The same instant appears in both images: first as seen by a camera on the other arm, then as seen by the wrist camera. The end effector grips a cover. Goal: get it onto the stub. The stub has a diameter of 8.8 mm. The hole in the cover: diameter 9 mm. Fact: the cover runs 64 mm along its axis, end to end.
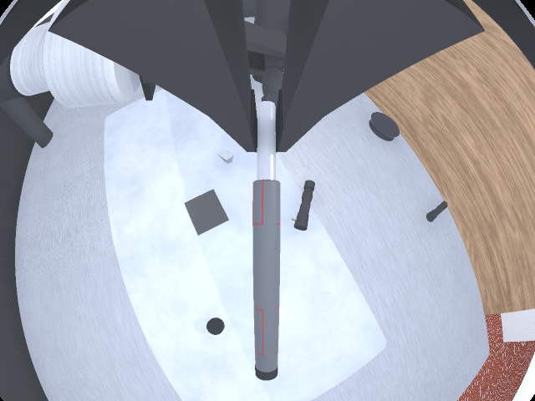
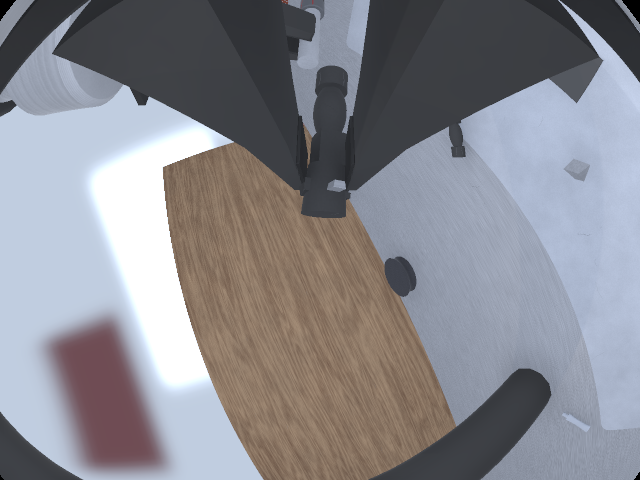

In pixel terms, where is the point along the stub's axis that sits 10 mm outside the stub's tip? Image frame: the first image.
(266, 89)

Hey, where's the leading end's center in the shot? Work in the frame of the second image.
(332, 74)

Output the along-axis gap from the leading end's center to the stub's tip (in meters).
0.0004

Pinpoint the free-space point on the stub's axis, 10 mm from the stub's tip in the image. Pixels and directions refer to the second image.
(306, 79)

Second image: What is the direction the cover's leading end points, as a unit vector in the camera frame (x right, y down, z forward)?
[0.07, -1.00, 0.01]

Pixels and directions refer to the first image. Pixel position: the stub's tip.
(266, 105)

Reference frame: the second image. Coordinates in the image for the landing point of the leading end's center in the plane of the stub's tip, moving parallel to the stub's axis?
(332, 74)

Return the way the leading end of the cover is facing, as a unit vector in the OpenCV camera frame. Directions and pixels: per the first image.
[-0.03, 1.00, 0.01]

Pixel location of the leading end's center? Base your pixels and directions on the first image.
(272, 115)

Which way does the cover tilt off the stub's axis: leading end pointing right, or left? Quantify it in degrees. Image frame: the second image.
2° right

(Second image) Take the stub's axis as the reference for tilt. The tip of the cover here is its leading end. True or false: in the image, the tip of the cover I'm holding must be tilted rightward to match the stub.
False

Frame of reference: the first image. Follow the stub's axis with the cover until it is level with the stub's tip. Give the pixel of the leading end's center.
(272, 115)

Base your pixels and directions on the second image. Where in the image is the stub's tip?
(307, 62)

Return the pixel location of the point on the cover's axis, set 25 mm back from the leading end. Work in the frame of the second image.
(329, 120)

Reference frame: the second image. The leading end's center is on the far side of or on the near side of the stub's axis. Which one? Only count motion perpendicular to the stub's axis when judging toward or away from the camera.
Far side

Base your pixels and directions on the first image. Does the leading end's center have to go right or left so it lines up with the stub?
Left

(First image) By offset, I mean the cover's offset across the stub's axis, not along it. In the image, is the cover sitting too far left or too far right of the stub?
Right
